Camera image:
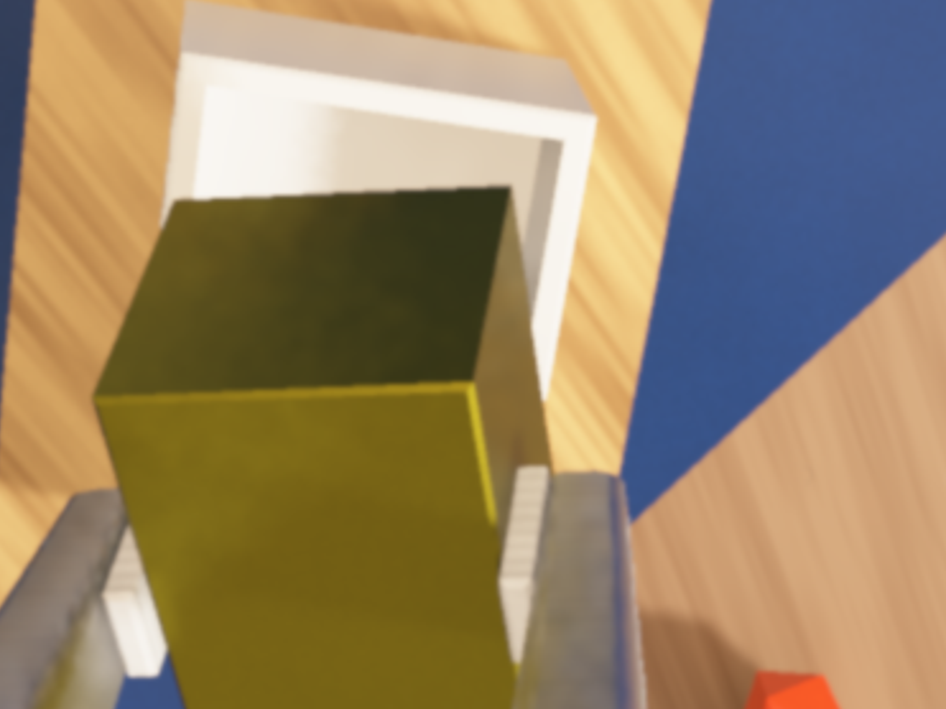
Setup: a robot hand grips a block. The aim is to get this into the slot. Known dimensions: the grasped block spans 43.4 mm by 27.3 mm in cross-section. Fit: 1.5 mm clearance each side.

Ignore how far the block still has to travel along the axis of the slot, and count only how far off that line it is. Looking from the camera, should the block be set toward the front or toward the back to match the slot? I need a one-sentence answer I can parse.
It should be set toward the front.

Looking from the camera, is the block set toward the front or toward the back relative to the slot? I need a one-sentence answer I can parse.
It is set toward the back.

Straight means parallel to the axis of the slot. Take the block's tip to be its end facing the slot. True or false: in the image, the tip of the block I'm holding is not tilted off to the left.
True

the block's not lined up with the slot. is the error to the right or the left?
to the right

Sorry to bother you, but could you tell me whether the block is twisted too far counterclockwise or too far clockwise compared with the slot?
Counterclockwise

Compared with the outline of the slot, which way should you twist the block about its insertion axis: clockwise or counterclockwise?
Twist it clockwise.

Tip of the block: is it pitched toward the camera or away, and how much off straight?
Toward, 13°

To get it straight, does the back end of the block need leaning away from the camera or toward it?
Toward the camera

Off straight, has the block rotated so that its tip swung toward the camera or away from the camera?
Toward the camera
